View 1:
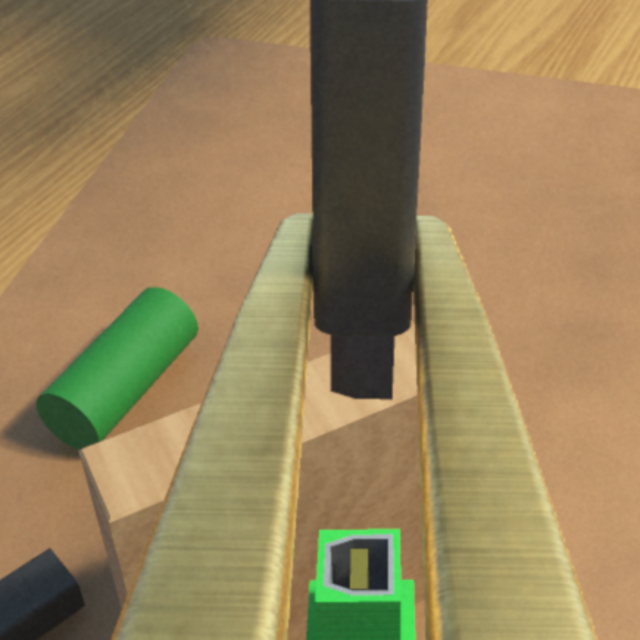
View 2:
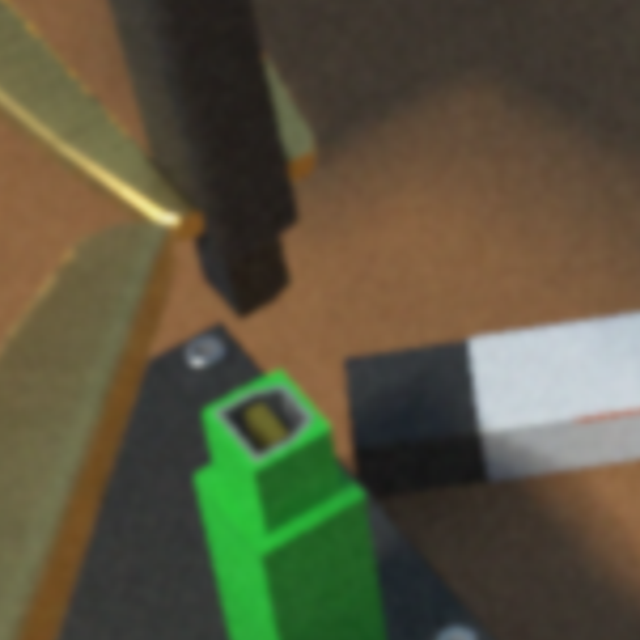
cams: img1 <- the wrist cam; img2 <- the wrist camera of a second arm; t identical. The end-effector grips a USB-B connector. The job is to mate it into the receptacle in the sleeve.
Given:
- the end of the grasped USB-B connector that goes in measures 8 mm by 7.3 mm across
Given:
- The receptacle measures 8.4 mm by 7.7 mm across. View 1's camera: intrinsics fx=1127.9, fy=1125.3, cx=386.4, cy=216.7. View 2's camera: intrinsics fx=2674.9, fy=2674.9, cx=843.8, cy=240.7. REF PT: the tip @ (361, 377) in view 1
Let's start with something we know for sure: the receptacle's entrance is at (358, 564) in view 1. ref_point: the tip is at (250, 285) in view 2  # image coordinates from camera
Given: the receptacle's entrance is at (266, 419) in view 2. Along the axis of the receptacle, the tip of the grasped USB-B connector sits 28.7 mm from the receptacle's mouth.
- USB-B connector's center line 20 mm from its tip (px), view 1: (364, 242)
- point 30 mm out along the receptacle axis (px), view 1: (353, 393)
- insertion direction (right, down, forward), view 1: [0.01, 0.83, 0.56]
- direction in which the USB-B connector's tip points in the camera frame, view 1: [-0.03, 0.81, 0.58]
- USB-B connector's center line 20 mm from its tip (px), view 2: (219, 160)
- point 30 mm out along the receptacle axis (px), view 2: (235, 251)
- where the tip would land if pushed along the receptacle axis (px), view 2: (279, 445)
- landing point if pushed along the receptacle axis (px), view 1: (365, 538)
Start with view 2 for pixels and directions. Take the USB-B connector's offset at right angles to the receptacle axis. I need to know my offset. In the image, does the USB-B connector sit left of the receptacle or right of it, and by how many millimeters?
Right of it, 0.9 mm
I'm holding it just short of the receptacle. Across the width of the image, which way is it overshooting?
To the right.
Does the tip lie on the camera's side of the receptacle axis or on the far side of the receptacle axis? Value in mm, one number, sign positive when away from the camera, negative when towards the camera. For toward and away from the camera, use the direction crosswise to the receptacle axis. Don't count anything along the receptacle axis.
-4.3
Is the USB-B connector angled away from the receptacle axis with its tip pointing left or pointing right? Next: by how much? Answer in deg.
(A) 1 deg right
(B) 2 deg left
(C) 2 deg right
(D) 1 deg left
C
